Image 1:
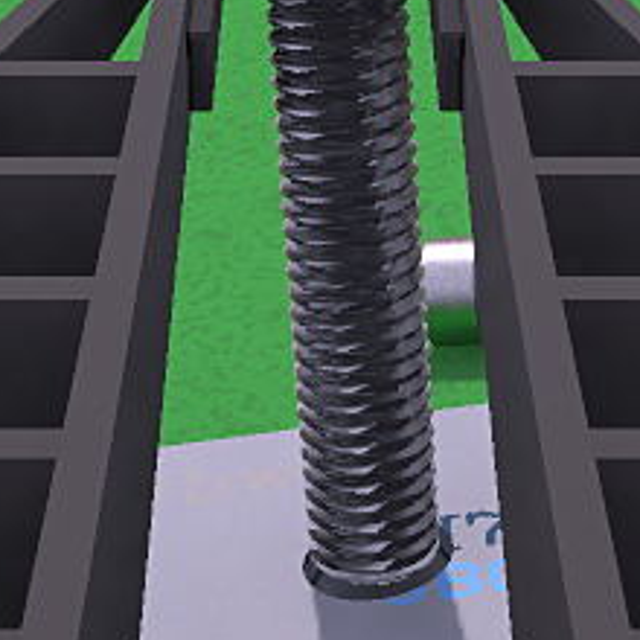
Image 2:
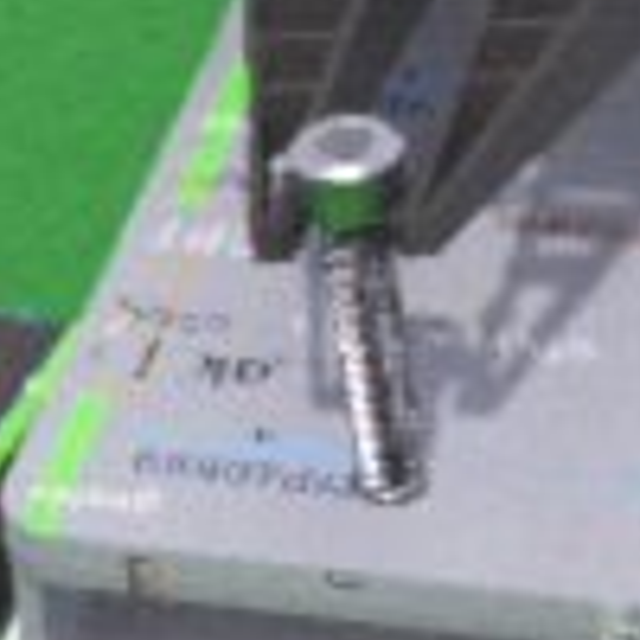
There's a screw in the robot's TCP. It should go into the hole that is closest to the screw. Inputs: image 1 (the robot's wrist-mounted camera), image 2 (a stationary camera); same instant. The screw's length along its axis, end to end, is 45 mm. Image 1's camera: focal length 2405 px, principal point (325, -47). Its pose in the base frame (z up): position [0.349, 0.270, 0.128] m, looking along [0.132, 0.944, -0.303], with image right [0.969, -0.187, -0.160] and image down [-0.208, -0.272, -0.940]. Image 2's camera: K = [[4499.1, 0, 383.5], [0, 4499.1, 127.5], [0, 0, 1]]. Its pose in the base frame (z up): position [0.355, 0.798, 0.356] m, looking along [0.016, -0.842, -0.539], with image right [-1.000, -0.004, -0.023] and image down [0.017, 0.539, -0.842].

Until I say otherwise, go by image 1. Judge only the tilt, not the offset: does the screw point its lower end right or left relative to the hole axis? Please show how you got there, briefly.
Lower end at (374, 550)
30 mm back along its center line: (341, 77)
If it were straight, that would be at (291, 83)
The difference has a component of 50.4 px right
At about 18.0 px/mm, that's 50.4 / 18.0 = 2.8 mm
Its upper end leans asin(2.8 / 30) = 5° that way, so its lower end points left
=> left
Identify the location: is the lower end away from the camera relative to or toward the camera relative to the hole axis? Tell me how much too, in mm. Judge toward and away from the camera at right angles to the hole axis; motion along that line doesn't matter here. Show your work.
Image 1: lower end at (374, 550), hole at (378, 556)
Image 2: lower end at (391, 477), hole at (390, 481)
Let g be the gap along the axis, d the offset away from image 1's camera, and s the offset to the right in image 1
s ≈ -0.1 mm
In image 1 it looks 0.4 mm out along the axis: 0.85 g + 0.53 d = 0.4
In image 2 it looks 0.4 mm out along the axis: 0.8 g - 0.6 d + 0.08 s = 0.4
Solving: g = 0.5 mm, d = 0.0 mm
=> 0.0 mm
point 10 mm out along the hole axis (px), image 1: (351, 407)
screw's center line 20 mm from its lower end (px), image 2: (370, 331)
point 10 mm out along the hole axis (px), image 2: (388, 409)
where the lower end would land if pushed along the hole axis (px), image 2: (391, 481)
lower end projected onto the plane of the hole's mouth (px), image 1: (376, 557)
